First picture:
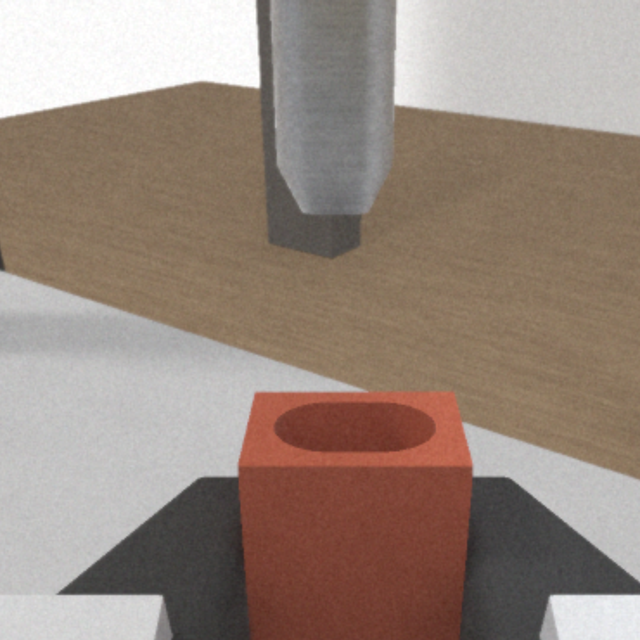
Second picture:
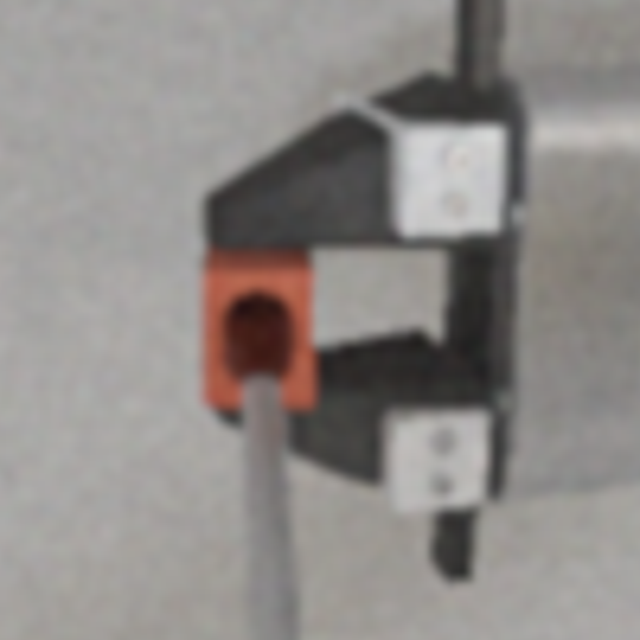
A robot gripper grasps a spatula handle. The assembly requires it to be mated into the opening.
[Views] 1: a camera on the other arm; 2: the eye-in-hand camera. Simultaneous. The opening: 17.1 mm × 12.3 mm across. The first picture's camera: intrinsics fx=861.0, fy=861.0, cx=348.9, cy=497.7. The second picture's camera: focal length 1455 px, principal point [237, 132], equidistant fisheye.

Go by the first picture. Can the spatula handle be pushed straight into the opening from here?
Yes. It's lined up and straight, so slide it straight in.
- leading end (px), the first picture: [335, 210]
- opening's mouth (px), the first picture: [354, 425]
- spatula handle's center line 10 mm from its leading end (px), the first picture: [334, 91]
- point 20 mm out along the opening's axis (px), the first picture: [355, 232]
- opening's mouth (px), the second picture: [257, 339]
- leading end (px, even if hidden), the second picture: [261, 400]
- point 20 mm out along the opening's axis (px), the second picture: [260, 383]
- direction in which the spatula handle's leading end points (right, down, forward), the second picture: [0.00, -0.19, 0.98]
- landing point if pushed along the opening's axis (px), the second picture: [258, 350]
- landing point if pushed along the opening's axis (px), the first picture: [337, 426]
